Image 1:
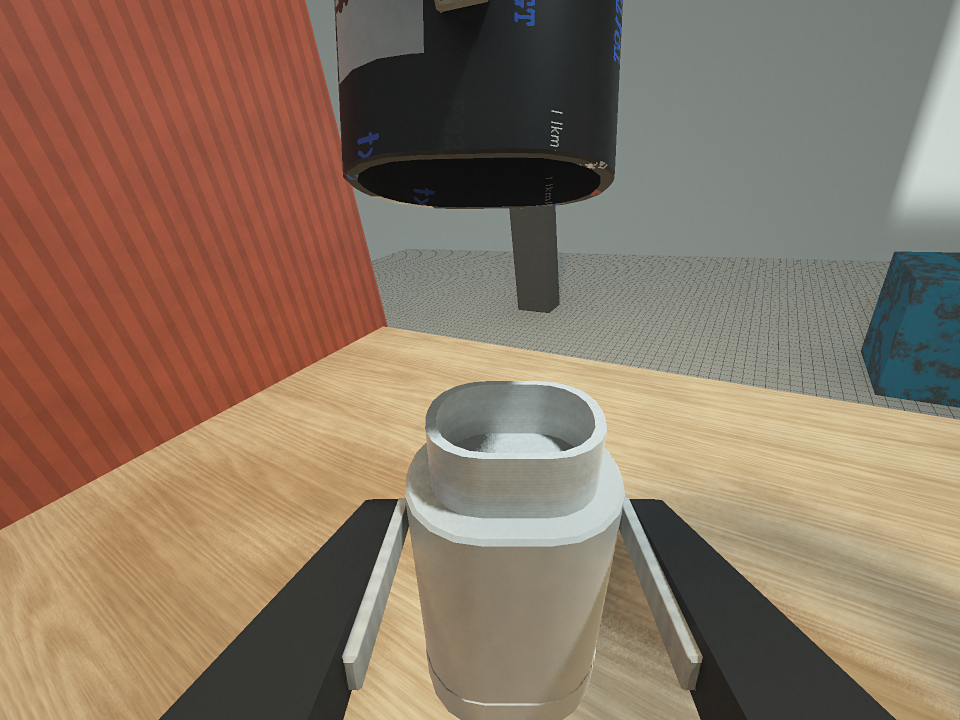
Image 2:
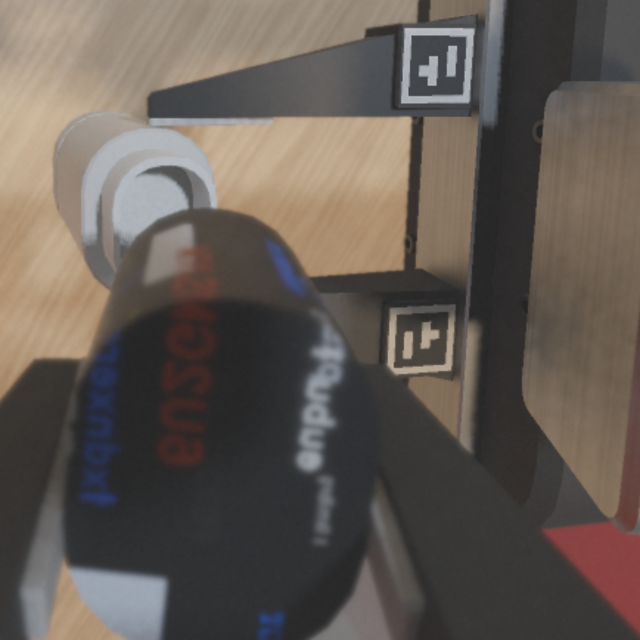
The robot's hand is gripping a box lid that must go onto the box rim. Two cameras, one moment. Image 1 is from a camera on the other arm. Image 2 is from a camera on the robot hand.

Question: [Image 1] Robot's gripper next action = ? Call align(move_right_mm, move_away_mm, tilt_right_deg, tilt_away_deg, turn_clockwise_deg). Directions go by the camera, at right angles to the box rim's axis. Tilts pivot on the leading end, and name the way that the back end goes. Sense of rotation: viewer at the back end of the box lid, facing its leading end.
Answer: align(4.7, -3.6, 0, -19, -5)

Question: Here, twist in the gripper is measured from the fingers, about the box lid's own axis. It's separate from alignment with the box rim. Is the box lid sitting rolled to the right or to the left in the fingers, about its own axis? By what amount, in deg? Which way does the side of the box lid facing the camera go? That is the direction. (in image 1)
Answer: Left, 5°
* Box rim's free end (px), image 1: (515, 414)
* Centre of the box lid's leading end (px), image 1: (480, 187)
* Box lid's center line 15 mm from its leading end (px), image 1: (480, 50)
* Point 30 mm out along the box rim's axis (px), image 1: (520, 196)
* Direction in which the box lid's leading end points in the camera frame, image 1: [-0.01, 0.99, 0.15]
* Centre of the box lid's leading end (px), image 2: (206, 325)
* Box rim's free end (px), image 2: (166, 228)
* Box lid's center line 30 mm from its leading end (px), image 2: (217, 479)
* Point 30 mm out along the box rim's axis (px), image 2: (230, 286)
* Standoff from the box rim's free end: 30.6 mm
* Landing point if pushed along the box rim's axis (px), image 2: (146, 255)
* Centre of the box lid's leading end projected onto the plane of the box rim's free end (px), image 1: (484, 400)
